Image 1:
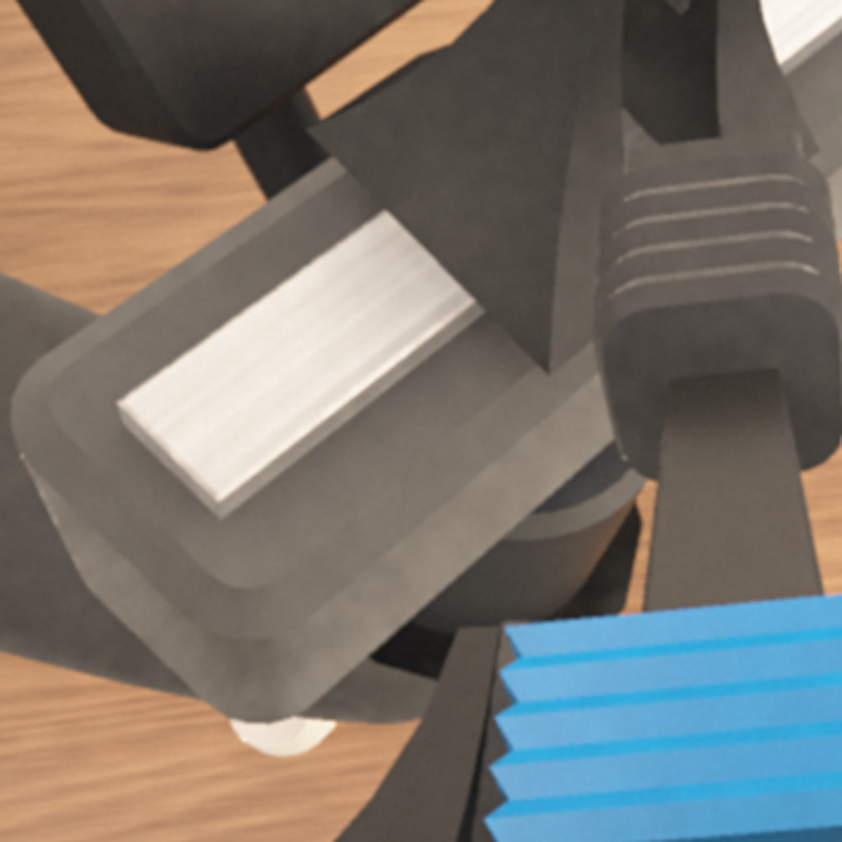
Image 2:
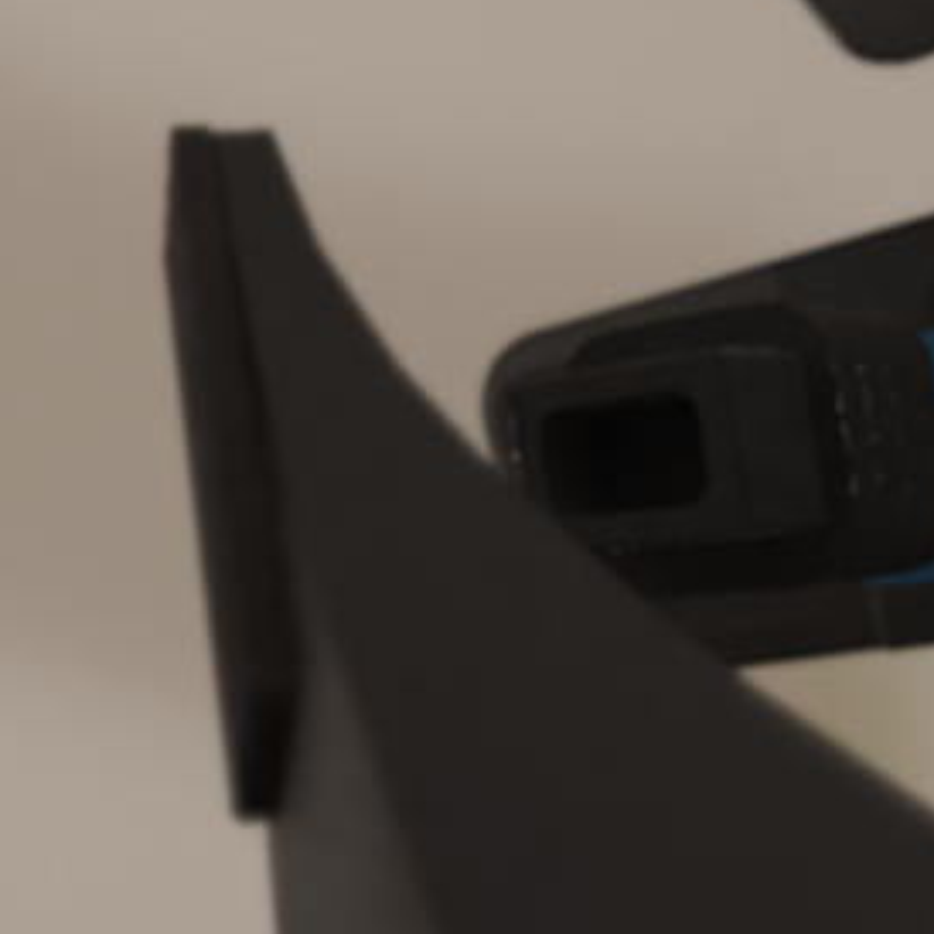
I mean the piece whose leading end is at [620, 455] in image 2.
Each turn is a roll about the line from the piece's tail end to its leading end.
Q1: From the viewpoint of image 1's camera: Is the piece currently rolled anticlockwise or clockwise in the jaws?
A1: Anticlockwise
